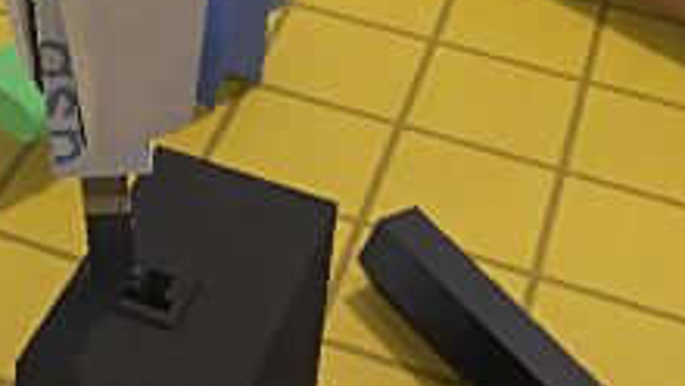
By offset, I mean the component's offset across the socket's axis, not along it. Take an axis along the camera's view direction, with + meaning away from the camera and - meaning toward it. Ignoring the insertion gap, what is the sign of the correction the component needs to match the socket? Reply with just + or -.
-

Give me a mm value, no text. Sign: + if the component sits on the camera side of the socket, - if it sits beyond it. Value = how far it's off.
-1.7

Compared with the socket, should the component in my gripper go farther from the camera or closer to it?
It should go closer to the camera.

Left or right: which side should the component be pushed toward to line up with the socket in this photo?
right

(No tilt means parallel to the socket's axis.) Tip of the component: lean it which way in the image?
Left

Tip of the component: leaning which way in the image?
Right

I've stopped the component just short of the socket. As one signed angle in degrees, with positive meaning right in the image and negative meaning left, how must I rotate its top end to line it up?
8°

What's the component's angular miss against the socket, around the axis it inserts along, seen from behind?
23 degrees counterclockwise
